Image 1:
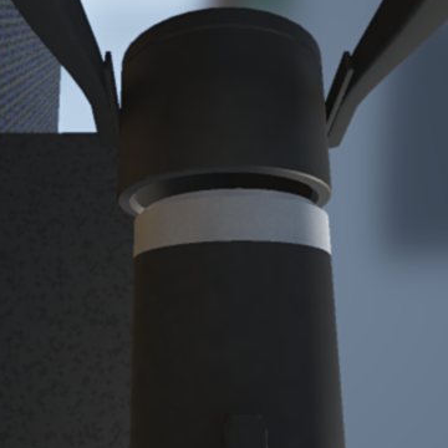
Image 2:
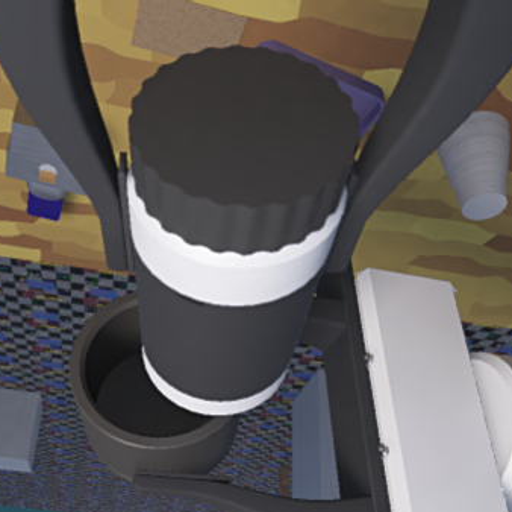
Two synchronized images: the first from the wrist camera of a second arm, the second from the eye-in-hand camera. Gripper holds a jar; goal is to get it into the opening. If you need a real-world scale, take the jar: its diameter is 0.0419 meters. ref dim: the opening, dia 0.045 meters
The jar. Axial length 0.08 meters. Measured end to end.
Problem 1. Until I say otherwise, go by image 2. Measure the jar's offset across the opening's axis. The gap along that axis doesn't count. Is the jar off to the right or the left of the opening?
It's off to the right.
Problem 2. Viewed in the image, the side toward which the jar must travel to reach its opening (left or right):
Left
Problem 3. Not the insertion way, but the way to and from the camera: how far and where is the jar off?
0.6 mm too far from the camera
